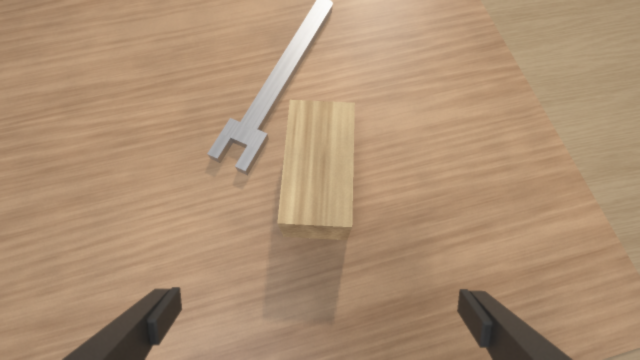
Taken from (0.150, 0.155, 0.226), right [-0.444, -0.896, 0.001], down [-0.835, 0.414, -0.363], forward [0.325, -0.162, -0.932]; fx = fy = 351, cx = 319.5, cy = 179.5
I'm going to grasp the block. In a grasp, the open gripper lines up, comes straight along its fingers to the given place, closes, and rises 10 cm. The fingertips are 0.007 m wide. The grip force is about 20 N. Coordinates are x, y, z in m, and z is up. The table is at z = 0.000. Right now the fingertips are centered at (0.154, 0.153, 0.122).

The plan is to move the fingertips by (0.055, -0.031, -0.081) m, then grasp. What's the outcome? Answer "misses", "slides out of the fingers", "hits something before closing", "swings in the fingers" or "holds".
misses
